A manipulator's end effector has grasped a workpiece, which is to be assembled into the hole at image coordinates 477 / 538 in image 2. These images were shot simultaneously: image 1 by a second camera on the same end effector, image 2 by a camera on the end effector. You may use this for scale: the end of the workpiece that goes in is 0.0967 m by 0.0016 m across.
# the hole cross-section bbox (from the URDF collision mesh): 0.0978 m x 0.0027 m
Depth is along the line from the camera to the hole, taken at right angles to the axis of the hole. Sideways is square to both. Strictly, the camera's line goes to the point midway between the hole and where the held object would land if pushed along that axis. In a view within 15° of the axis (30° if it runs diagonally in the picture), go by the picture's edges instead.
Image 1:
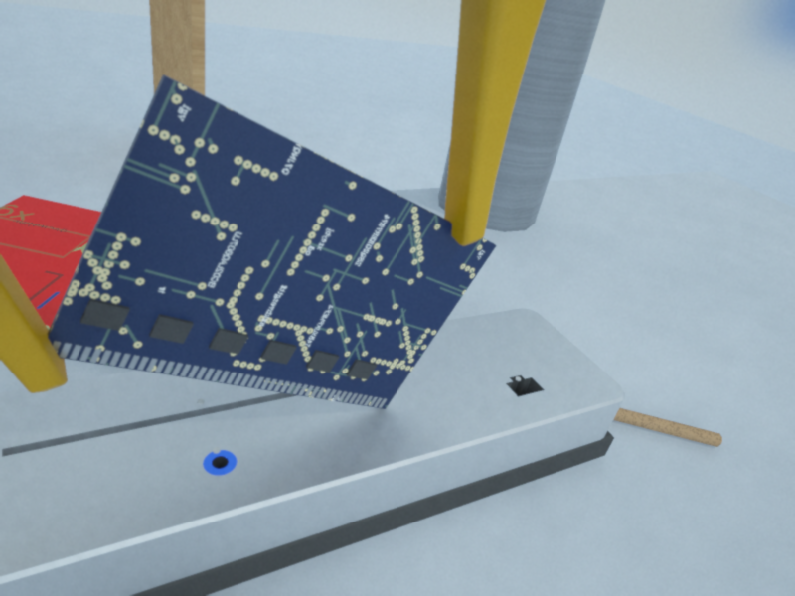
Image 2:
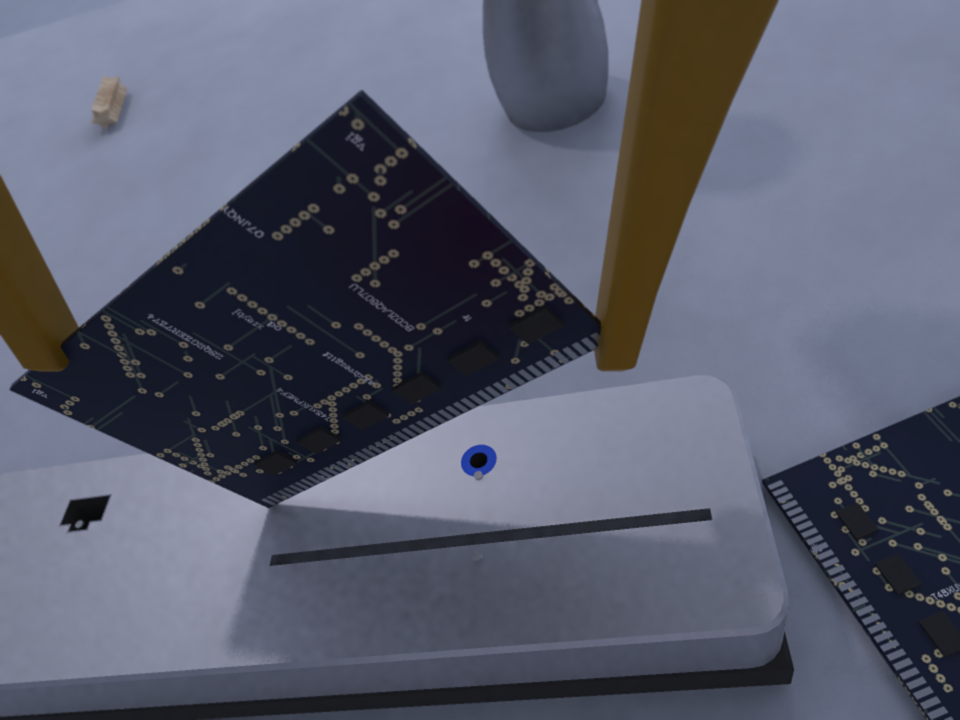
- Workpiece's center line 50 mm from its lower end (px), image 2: (212, 307)

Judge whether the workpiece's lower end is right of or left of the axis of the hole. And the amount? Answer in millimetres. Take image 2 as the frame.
Left, 0.5 mm

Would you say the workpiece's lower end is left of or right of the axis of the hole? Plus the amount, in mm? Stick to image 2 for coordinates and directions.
Left, 0.5 mm
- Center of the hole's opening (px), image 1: (203, 411)
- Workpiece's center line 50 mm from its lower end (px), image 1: (344, 223)

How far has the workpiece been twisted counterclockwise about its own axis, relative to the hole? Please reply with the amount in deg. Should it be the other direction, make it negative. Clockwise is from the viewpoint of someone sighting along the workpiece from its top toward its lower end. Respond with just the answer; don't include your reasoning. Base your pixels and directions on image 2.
+1
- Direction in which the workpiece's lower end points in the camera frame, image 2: [0.63, 0.49, 0.60]
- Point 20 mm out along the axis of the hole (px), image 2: (452, 493)

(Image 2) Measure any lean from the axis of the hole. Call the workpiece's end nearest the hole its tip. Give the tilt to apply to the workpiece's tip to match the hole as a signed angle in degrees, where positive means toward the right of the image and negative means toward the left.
-22°

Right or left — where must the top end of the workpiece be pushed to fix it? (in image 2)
It must be pushed to the right.
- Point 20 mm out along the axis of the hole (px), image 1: (203, 358)
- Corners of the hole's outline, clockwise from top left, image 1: (9, 447), (350, 378), (353, 384), (9, 455)
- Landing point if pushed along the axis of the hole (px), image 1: (246, 441)
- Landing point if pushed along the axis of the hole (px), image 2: (443, 483)
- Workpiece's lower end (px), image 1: (248, 386)

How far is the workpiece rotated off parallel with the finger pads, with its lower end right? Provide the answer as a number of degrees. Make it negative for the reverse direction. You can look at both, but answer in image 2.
+39
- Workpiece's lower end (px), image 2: (415, 434)

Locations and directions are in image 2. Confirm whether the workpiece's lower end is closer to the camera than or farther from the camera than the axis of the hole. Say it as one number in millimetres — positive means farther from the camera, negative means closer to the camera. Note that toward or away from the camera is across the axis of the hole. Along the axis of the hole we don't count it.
+17.0

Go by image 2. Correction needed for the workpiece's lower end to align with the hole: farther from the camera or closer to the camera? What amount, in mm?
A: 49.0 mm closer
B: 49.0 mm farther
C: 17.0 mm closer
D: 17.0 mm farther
C
